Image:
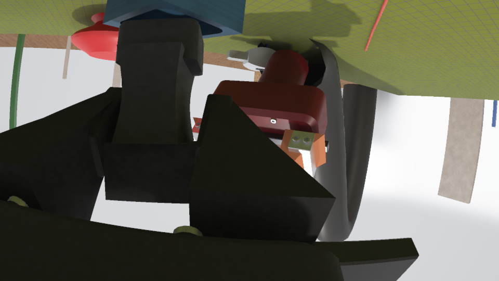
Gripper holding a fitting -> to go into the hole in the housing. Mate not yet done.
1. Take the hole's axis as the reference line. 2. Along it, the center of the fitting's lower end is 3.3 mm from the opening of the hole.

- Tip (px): [164, 32]
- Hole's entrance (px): [170, 26]
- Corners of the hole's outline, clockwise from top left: [114, 24], [163, 6], [228, 32], [175, 40]
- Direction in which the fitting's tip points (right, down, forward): [0.01, -1.00, -0.02]
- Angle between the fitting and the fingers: 57°
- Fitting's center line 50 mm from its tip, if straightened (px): [152, 171]
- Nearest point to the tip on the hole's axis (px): [169, 34]
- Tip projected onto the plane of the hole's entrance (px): [166, 23]
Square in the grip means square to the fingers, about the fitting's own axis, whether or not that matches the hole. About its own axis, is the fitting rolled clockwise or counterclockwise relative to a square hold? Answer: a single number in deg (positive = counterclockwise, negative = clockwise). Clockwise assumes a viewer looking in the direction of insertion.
0
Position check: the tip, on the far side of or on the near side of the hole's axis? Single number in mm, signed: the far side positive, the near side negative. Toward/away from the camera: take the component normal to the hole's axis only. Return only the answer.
-2.9
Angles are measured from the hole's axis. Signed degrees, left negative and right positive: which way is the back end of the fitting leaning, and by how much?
+3°
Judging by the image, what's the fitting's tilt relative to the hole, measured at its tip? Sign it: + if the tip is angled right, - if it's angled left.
-3°
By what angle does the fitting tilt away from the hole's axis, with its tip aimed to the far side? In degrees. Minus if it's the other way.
+5
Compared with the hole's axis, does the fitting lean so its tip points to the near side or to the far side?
Far side
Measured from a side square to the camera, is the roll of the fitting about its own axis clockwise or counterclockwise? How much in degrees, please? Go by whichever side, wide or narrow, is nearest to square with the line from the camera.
Counterclockwise, 13°
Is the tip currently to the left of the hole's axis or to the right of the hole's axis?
Left
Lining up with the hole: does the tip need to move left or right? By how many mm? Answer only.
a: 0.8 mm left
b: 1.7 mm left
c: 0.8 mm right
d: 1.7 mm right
d
